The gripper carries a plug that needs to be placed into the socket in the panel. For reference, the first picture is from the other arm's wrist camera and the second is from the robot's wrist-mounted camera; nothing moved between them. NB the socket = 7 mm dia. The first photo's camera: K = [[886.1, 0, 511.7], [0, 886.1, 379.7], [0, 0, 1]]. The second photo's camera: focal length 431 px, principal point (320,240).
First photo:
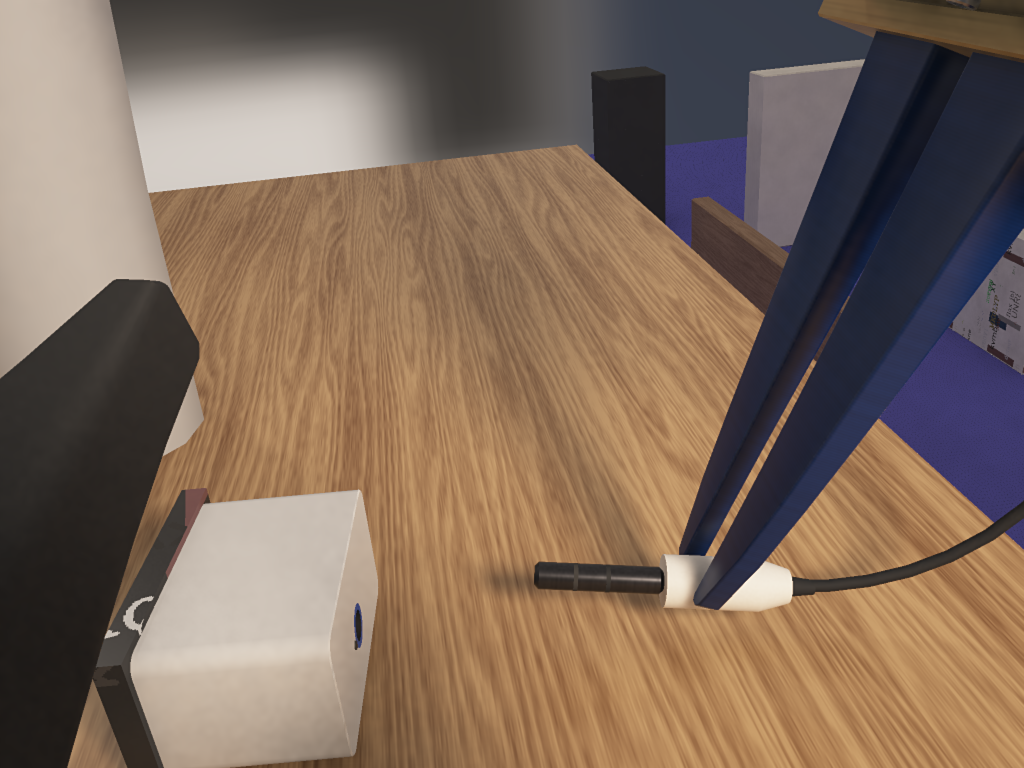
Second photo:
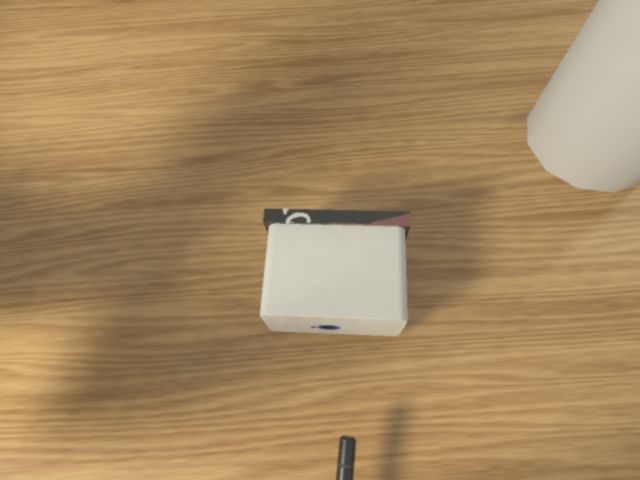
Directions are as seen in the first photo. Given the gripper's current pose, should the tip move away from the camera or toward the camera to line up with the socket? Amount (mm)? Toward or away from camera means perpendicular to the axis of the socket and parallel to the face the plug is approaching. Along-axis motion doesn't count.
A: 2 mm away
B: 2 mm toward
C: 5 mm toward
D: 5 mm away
C
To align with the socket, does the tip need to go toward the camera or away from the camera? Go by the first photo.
Toward
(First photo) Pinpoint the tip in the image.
(534,575)
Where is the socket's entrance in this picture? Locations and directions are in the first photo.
(358,625)
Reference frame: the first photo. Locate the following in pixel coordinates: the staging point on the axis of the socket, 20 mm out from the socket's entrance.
(446,617)
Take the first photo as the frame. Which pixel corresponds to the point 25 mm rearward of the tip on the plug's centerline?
(641,579)
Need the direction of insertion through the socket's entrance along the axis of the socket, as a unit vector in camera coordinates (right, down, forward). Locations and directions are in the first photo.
[-1.00, 0.09, 0.00]
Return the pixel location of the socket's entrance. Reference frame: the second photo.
(328,327)
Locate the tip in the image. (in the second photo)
(348,436)
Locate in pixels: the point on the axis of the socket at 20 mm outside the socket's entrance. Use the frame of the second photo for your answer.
(326,377)
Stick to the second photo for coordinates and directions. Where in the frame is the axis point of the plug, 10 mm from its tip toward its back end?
(345,465)
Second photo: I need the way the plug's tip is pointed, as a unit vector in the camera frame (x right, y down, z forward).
[0.11, -0.95, 0.28]
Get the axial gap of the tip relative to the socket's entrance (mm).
41 mm
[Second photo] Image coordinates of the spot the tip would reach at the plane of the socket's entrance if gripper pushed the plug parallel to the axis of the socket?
(350,326)
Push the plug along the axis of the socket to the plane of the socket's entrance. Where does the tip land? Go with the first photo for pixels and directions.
(361,590)
